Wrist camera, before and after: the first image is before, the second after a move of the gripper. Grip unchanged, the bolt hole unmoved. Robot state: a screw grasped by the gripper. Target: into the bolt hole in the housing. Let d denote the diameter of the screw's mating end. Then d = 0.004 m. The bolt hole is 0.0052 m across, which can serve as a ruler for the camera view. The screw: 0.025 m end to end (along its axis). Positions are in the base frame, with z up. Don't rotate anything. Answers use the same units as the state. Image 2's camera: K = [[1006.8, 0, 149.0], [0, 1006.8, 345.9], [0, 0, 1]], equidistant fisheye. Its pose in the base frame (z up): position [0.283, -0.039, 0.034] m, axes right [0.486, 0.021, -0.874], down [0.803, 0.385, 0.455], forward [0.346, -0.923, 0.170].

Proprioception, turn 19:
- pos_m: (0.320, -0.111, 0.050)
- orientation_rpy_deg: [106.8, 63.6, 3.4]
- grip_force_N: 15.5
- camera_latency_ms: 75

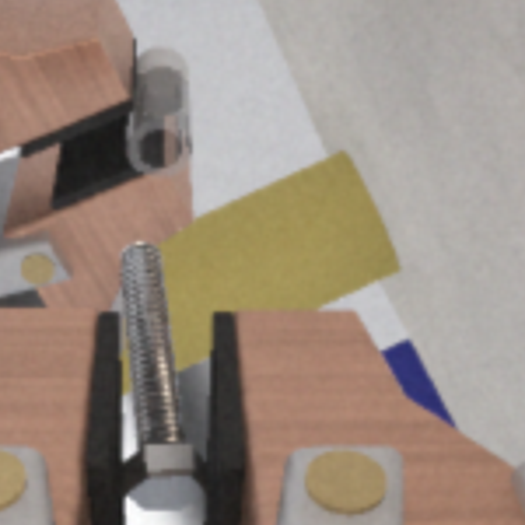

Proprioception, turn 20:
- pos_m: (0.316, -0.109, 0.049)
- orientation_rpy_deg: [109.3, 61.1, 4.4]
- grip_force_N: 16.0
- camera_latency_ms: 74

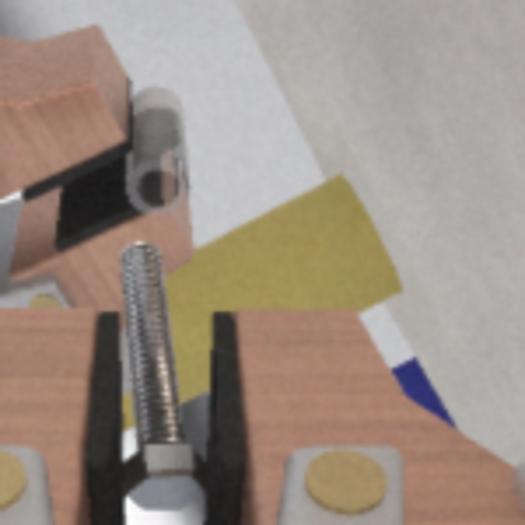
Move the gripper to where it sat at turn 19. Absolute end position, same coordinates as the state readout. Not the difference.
(0.320, -0.111, 0.050)

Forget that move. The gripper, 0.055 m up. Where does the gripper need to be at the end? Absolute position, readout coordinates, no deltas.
(0.316, -0.109, 0.104)
